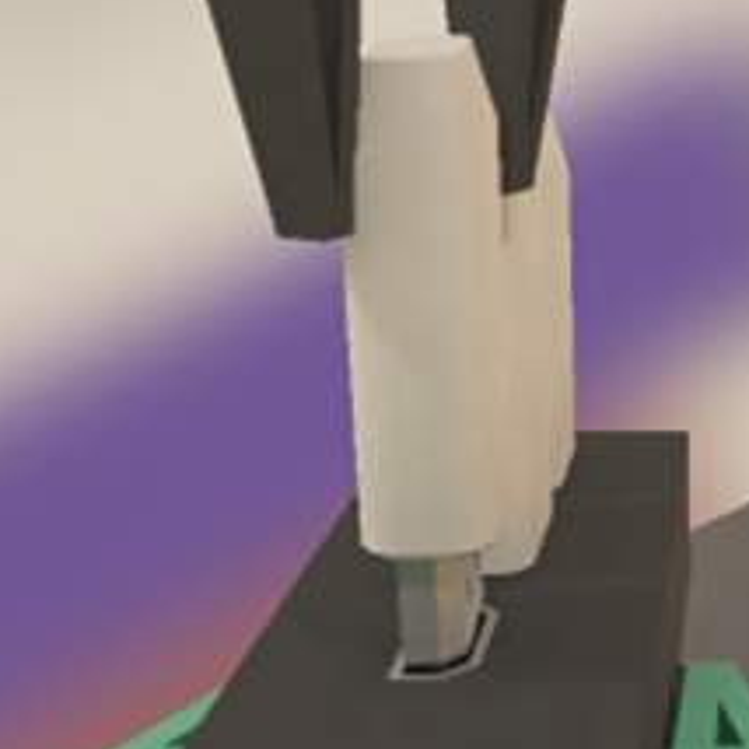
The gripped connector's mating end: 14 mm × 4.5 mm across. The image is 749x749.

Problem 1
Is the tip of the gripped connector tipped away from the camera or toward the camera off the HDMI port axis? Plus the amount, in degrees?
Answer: away, 2°

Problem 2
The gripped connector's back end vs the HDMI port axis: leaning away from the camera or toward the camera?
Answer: toward

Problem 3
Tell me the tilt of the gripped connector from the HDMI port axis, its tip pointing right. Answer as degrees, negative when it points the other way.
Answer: +1
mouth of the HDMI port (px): (448, 638)
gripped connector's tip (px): (446, 625)
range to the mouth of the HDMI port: 15.2 cm
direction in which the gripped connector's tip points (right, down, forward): [0.00, 0.96, 0.28]
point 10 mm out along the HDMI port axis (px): (443, 513)
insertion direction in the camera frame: [0.00, 0.97, 0.24]
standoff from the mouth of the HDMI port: 1.0 mm
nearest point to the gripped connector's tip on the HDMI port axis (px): (447, 625)
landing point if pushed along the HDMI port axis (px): (446, 638)
